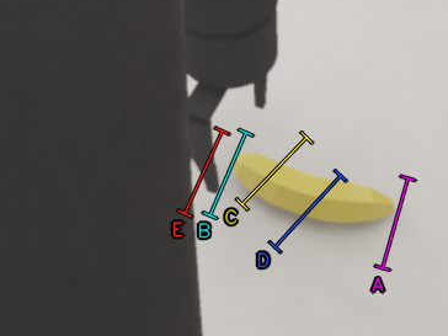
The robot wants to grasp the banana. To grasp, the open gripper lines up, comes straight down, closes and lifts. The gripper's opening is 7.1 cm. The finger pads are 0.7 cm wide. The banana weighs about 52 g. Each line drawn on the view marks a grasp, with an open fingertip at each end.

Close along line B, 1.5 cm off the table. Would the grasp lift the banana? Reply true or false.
false
